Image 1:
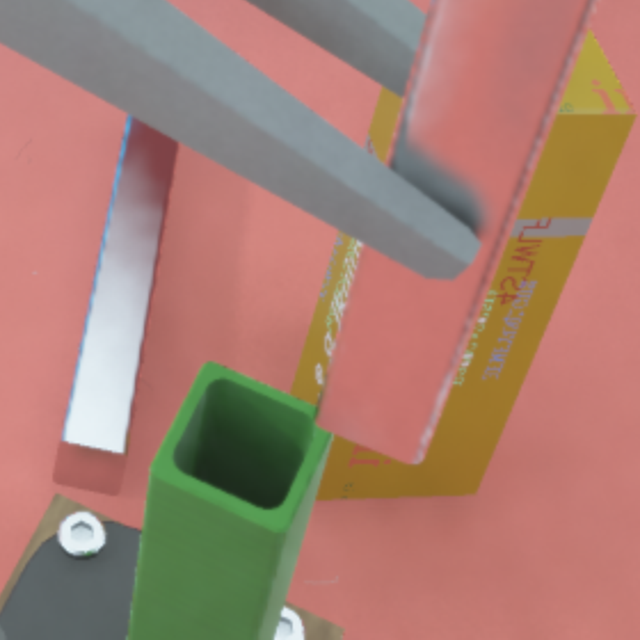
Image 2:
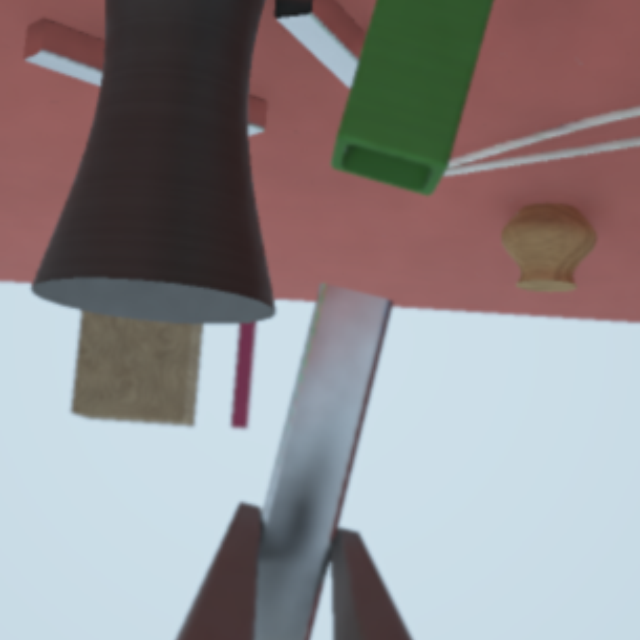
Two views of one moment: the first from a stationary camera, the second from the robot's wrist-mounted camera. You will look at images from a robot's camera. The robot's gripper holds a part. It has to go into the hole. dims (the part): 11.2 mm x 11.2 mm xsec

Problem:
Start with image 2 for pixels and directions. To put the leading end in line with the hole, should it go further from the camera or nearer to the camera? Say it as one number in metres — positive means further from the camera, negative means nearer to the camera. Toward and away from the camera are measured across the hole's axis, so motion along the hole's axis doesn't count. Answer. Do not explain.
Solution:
-0.0123
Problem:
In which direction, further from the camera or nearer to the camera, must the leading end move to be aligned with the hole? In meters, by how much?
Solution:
nearer, 0.0123 m
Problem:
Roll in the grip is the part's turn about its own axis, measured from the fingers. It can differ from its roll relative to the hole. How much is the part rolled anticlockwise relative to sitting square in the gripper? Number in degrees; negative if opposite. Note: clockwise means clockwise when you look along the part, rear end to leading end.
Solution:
4.7
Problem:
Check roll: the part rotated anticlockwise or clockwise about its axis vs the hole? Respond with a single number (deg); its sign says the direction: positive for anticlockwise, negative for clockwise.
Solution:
1.8
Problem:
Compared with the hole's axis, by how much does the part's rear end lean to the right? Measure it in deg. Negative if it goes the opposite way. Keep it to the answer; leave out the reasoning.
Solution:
1.7
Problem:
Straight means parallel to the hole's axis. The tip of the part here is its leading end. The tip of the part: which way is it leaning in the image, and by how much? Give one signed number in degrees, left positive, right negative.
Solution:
1.7°
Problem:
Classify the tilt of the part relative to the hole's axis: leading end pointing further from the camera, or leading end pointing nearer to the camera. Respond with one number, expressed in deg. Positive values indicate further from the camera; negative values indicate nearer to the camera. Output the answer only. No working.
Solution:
-0.2
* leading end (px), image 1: [382, 401]
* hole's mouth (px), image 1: [244, 442]
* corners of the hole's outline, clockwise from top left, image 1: [213, 372], [322, 420], [277, 516], [166, 465]
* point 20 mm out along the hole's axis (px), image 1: [265, 346]
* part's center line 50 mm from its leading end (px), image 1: [492, 70]
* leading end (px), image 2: [355, 298]
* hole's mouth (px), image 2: [386, 168]
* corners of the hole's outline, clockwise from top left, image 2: [346, 142], [435, 167], [422, 192], [339, 168]
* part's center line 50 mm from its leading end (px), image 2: [272, 627]
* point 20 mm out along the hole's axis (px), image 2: [348, 300]
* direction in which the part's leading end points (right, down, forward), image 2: [0.25, -0.96, 0.15]
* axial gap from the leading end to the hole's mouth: 0.0171 m
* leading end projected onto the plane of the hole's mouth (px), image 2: [385, 193]
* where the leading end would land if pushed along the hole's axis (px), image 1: [356, 480]
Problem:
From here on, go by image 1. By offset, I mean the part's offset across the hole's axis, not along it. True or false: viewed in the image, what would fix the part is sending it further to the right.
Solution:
False
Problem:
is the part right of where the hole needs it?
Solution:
yes
